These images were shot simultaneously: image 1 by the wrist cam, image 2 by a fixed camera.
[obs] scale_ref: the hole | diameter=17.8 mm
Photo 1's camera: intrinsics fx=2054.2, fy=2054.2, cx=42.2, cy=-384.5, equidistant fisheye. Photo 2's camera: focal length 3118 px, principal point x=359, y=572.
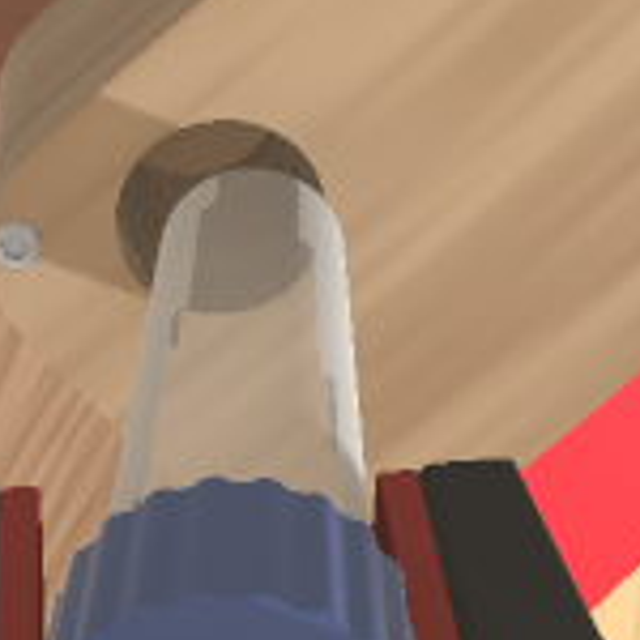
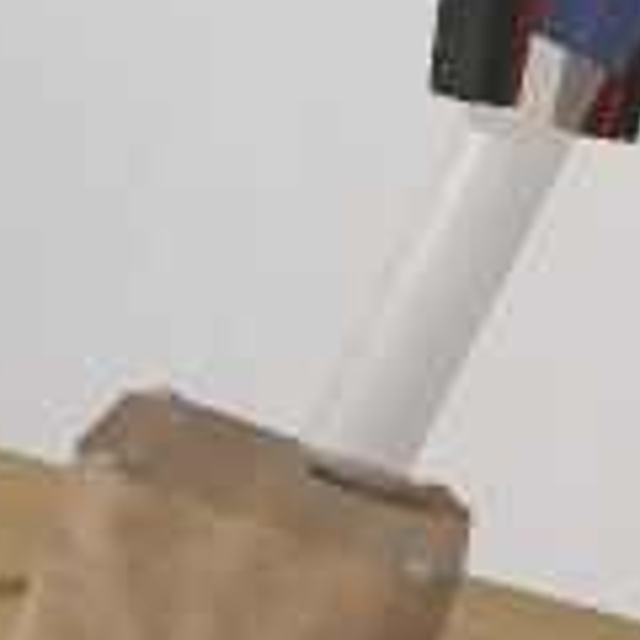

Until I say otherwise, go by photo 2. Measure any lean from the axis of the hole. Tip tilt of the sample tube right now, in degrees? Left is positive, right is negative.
+7°
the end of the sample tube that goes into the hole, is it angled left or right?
left
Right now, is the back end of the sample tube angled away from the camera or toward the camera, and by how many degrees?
Away from the camera, 2 degrees
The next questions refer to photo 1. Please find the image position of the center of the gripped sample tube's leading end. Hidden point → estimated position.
x=252, y=251
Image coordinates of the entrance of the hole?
x=221, y=218
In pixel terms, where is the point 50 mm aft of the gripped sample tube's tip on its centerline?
x=240, y=504
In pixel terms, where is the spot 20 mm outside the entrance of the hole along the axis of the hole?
x=242, y=314
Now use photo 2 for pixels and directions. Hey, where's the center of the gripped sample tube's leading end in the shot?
x=345, y=472
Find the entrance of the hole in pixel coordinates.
x=367, y=488
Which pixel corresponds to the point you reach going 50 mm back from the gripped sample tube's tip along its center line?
x=503, y=153
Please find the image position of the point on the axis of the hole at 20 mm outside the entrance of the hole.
x=414, y=355
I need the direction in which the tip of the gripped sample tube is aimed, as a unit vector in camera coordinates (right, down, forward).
[-0.44, 0.88, 0.16]
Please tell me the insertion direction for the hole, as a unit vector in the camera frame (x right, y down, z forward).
[-0.33, 0.92, 0.20]
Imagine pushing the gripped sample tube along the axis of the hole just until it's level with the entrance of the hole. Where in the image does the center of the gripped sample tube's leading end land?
x=343, y=479
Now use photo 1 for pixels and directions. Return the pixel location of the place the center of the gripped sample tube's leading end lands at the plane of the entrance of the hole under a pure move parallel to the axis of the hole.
x=250, y=247
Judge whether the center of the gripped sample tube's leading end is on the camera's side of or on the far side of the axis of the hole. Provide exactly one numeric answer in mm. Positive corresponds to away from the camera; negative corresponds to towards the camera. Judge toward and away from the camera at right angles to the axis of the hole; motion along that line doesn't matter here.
3.2
